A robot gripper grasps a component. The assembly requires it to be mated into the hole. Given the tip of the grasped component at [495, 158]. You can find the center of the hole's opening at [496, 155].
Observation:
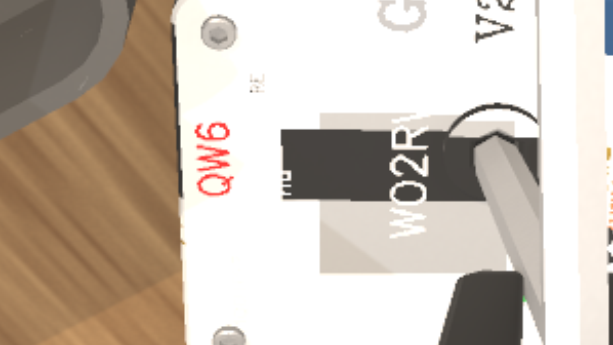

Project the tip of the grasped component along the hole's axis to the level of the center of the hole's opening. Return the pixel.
[490, 105]
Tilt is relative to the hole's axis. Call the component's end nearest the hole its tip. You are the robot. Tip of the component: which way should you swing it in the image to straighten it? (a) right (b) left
a
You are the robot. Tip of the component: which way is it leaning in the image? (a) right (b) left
b
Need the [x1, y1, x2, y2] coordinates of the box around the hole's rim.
[474, 134, 518, 175]
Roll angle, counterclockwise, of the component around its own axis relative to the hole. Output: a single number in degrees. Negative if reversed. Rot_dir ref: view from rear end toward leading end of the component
2.5
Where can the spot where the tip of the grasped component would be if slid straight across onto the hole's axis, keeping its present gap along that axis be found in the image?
[502, 210]
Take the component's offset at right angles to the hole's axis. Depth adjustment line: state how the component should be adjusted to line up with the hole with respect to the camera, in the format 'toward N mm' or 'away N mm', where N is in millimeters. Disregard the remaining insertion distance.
away 7.0 mm
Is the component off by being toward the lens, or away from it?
Toward the lens, 7.0 mm.
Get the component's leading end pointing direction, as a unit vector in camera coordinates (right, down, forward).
[-0.17, -0.15, 0.98]
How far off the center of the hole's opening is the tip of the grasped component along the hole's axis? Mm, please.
12.5 mm
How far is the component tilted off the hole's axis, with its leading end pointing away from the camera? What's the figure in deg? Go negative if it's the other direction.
20.4
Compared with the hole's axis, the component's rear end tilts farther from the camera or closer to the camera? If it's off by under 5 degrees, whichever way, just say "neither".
Closer
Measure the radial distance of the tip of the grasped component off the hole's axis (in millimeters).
7.0 mm
